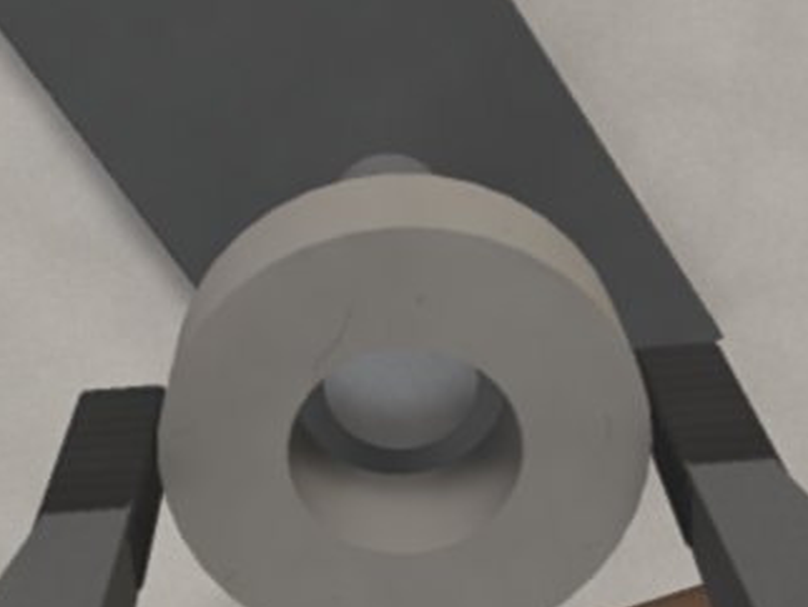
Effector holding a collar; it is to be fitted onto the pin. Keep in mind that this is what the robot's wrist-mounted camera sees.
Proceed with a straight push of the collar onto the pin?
Yes. It's lined up and straight, so slide it straight on.
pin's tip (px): [400, 381]
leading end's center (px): [400, 381]
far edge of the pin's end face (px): [405, 448]
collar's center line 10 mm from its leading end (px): [404, 437]
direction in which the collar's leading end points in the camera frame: [-0.02, -0.31, 0.95]

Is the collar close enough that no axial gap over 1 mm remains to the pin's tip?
yes
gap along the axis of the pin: 0 mm
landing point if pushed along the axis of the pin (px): [399, 380]
